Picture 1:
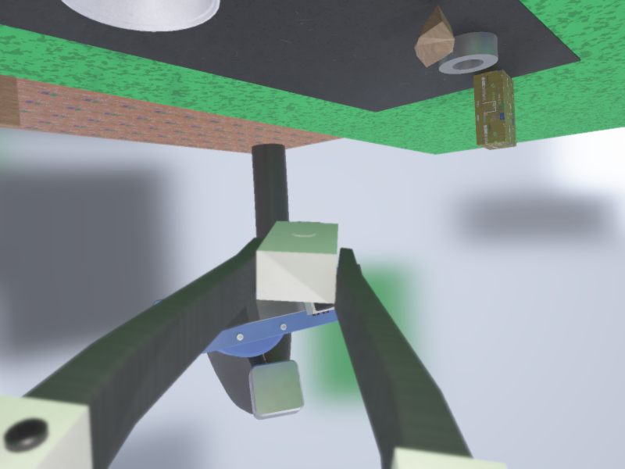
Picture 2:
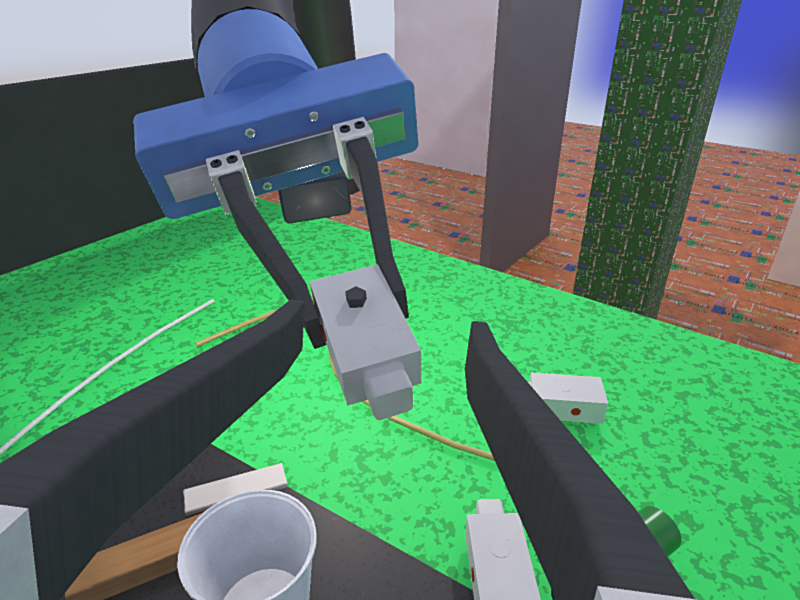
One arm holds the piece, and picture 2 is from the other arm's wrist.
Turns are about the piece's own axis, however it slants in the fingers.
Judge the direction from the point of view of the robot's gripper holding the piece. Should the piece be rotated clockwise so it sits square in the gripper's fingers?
yes
